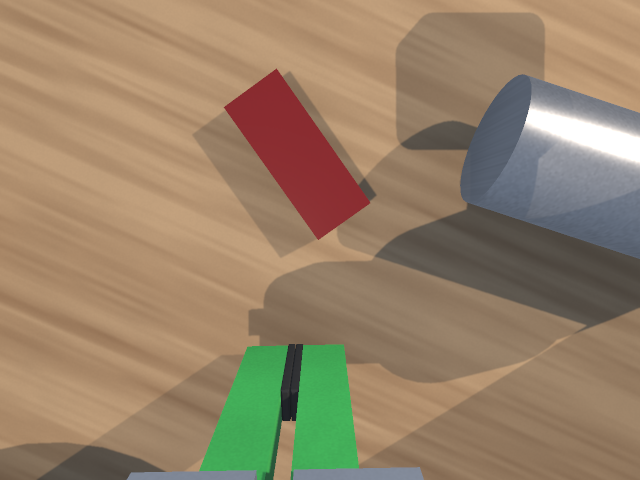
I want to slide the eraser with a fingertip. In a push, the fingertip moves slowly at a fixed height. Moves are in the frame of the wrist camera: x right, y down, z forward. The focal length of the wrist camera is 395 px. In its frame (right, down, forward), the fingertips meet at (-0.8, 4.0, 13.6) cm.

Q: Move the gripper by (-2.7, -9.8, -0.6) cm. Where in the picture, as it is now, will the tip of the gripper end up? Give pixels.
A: (213, 65)

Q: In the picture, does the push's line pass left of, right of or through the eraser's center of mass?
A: Left of it

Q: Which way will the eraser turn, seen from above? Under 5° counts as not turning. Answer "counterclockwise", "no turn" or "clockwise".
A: clockwise
